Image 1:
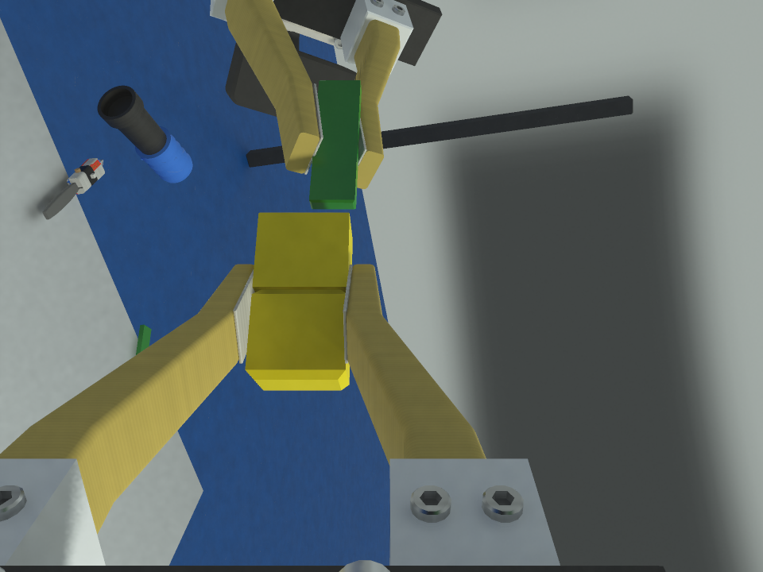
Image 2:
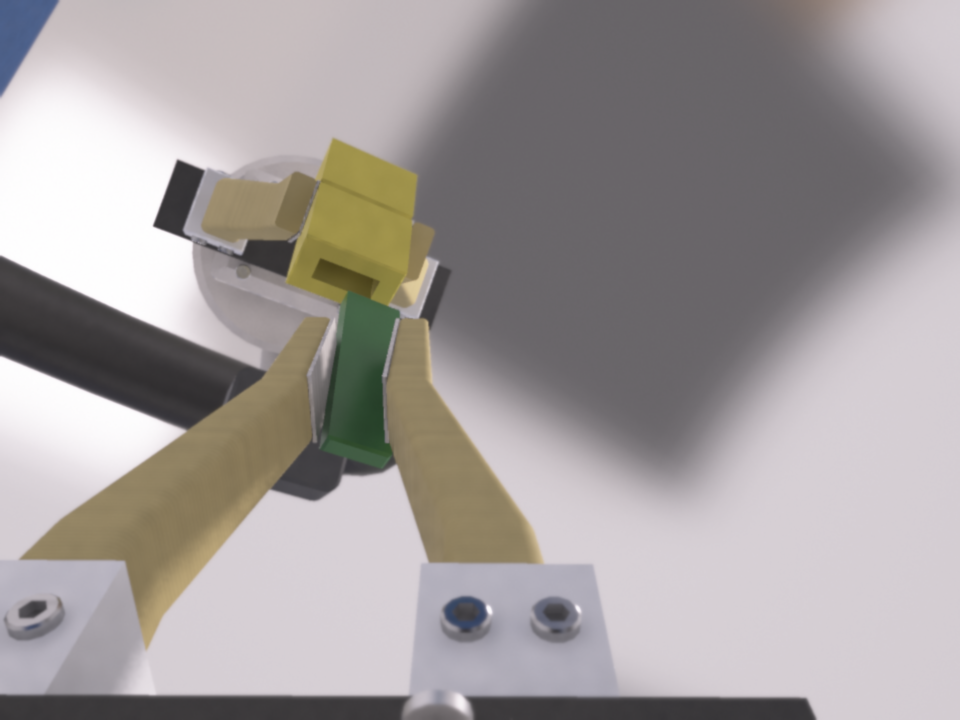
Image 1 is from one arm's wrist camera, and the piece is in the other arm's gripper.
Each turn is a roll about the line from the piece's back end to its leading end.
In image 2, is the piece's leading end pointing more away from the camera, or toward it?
Away
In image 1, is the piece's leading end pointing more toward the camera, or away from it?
Toward
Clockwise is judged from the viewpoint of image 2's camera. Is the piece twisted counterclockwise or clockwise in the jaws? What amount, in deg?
Clockwise, 28 deg
